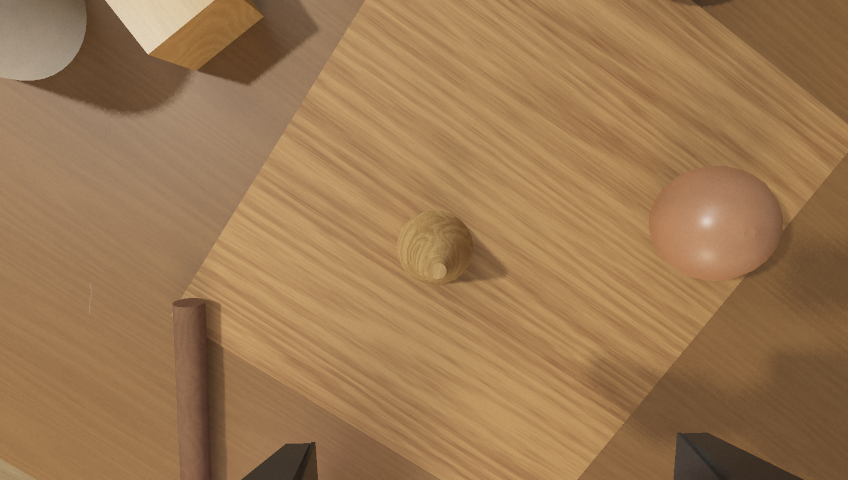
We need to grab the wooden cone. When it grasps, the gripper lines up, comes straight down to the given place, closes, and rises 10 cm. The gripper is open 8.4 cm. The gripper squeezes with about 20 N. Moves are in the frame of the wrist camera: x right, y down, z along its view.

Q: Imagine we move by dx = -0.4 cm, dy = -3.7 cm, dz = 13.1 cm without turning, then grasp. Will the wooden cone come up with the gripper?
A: Yes.

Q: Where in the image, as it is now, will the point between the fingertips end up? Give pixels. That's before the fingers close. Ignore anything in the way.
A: (449, 270)
